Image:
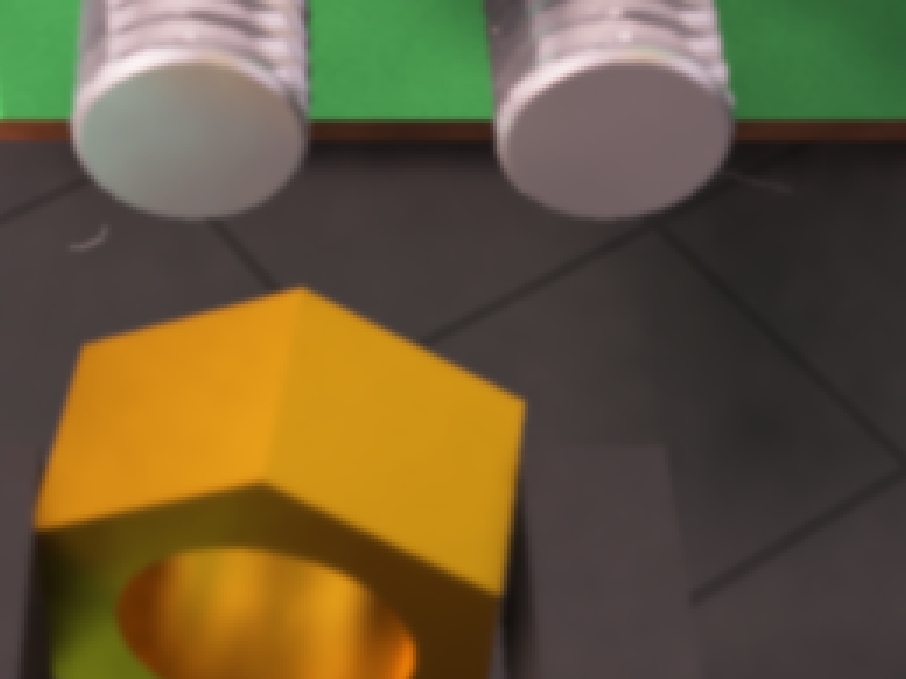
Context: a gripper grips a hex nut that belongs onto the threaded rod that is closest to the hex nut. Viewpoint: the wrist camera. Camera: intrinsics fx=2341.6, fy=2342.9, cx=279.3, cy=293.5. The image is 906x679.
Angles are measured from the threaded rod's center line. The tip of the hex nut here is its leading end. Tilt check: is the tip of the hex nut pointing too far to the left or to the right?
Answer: right

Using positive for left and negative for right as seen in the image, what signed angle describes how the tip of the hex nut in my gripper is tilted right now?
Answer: -9°

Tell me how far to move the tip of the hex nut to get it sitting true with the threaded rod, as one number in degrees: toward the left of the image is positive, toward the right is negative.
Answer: 9°

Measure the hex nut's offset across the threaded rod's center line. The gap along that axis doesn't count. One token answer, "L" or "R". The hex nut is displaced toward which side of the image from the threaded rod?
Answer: R

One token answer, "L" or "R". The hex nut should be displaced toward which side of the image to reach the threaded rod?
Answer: L

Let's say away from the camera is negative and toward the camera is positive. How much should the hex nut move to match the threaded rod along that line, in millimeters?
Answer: +3.1 mm
